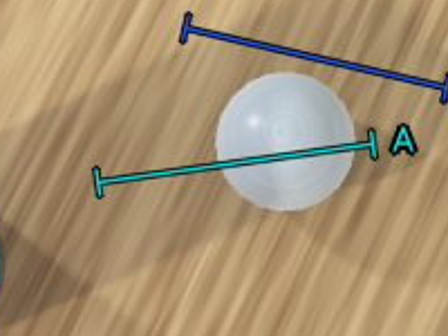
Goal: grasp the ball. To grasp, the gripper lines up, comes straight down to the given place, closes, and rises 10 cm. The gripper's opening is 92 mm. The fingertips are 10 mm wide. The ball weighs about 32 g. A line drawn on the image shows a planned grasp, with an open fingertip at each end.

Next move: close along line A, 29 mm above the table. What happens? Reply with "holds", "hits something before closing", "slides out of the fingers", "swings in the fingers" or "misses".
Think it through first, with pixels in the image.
Open fingertips: (98, 182) and (372, 144)
Way in: clear.
The fingers overlap it by 18 mm from their tips.
Width at the pads: 45 mm
Once gripped, the pads press on it about 10° from head-on.
Weight: about 32 g
Center of mass: (285, 141), 6 mm horizontally from the middle of where it's gripped
The pads can hold that.
Answer: holds
